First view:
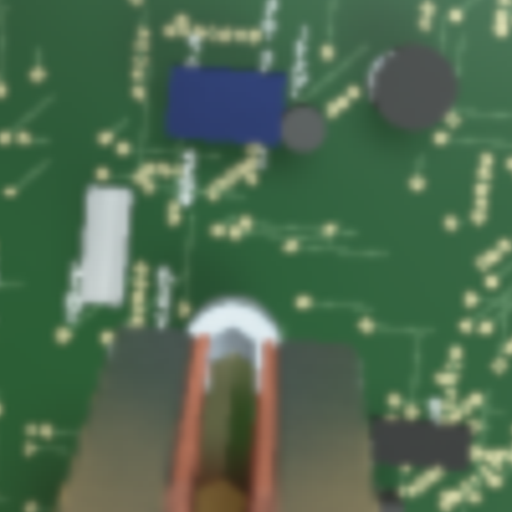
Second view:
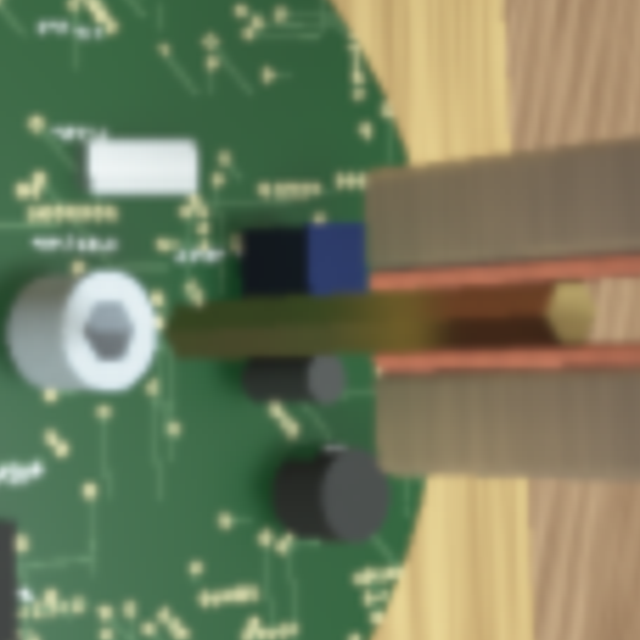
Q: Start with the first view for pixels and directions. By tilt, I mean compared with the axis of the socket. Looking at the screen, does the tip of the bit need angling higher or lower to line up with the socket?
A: Lower

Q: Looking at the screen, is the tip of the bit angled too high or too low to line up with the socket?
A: Too high
